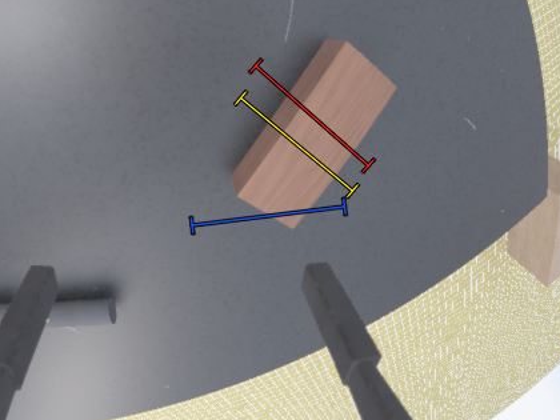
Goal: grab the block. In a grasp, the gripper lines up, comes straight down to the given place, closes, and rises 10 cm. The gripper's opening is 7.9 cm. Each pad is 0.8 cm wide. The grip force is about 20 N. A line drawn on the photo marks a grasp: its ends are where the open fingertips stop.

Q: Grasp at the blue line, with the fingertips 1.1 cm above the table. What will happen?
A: It slips out as the fingers close.
